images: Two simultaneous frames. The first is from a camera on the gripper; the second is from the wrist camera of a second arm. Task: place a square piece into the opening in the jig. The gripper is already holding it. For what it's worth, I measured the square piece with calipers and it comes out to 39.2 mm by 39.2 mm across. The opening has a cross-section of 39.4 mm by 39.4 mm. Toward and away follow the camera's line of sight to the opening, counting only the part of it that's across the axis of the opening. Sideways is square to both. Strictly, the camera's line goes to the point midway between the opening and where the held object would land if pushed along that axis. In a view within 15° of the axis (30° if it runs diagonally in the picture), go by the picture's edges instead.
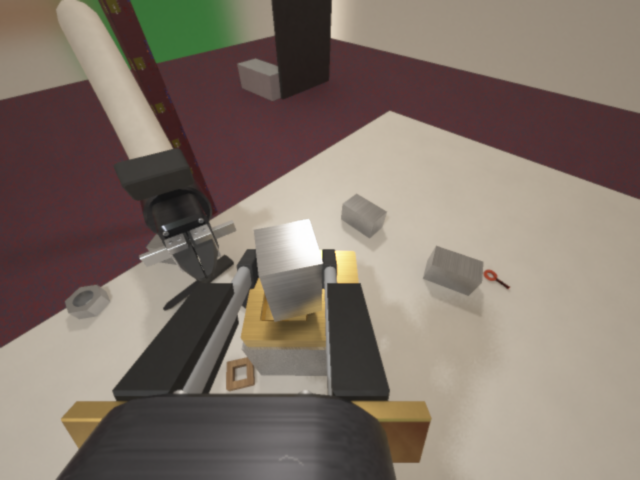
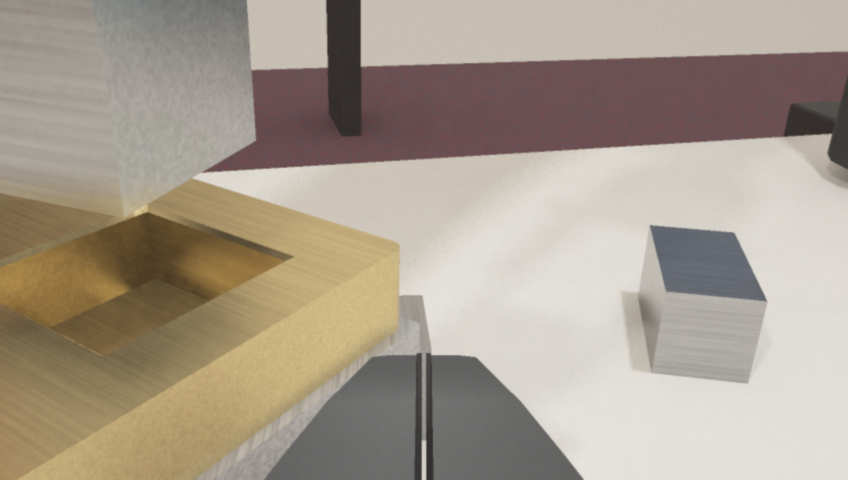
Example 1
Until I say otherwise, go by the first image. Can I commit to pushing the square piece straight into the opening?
No. Roll the square piece 14.2° clockwise, as seen from its back end. Shift the square piece 8 mm left and 7 mm farther from the camera. Then slide it straight in.
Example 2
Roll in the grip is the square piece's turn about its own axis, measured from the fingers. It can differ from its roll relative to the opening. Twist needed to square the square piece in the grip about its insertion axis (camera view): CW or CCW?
CW
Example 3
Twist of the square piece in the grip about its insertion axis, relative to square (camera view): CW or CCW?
CCW
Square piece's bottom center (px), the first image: (294, 295)
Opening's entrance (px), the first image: (285, 299)
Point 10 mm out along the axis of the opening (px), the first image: (284, 293)
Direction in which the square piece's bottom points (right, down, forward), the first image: [0.00, 0.65, 0.76]
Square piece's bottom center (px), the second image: (104, 158)
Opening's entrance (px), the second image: (129, 266)
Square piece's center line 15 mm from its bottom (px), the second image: (91, 75)
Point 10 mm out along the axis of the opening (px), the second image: (121, 215)
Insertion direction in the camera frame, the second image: [-0.03, 0.91, 0.42]
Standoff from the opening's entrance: 17 mm
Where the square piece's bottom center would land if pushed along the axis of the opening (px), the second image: (117, 244)
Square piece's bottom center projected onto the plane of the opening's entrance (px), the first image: (295, 303)
